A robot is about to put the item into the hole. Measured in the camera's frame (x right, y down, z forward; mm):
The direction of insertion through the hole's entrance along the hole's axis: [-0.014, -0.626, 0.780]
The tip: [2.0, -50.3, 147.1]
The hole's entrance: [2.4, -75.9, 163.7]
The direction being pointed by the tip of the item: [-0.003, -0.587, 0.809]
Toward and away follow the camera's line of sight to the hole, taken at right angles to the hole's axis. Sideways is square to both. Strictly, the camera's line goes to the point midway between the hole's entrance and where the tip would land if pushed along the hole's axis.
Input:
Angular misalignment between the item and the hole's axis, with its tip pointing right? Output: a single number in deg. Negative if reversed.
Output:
0
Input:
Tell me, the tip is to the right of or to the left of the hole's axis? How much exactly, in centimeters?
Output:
left, 0.17 cm
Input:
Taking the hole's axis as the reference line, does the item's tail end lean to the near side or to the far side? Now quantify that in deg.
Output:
near side, 3 degrees
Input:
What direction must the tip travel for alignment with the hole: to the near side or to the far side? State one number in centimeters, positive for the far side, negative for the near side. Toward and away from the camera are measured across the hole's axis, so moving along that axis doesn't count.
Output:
-0.95
